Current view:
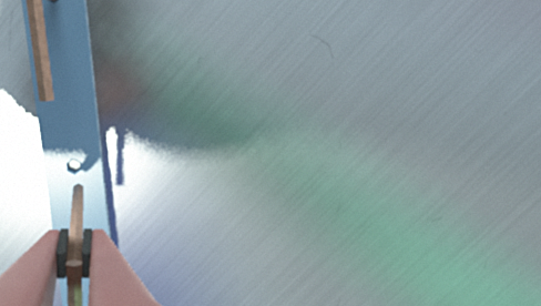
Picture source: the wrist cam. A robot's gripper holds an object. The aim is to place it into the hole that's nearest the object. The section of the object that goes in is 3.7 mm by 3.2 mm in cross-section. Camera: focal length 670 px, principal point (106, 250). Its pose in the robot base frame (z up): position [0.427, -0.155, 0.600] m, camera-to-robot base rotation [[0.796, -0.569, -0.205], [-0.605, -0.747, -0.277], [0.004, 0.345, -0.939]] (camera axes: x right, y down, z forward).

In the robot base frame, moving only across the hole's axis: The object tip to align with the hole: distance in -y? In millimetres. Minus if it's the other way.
-3

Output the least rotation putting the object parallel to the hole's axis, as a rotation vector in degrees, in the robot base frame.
[-1, -1, 0]

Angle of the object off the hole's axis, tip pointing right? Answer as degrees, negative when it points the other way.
-1.2

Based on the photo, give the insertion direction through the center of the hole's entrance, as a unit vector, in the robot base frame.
[0.00, 0.00, -1.00]

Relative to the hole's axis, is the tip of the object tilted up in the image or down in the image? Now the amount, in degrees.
Up, 0.1 degrees

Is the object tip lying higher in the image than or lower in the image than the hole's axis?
Lower

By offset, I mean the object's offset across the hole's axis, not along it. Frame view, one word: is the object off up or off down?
down
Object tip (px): (78, 188)
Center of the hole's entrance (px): (73, 166)
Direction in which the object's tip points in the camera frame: [-0.03, -0.35, 0.94]

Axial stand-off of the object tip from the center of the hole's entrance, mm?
Unclear when looking along the axis: about 0 to 20 mm. A look from the side would help.
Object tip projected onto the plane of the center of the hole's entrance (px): (80, 174)
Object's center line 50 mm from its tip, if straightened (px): (70, 245)
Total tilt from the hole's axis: 1.2 degrees
